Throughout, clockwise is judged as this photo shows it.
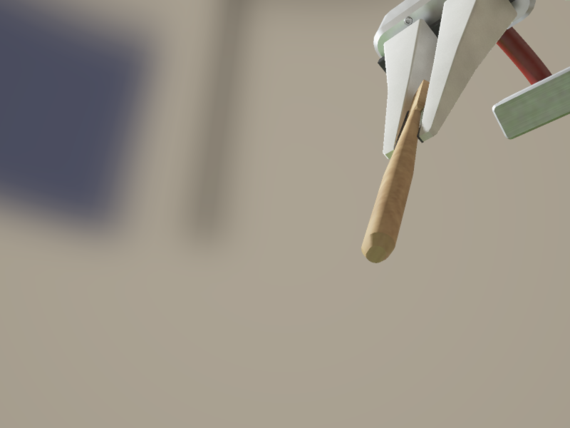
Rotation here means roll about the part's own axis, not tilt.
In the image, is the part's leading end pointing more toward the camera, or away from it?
toward
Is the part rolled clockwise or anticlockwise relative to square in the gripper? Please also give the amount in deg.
anticlockwise, 26 degrees
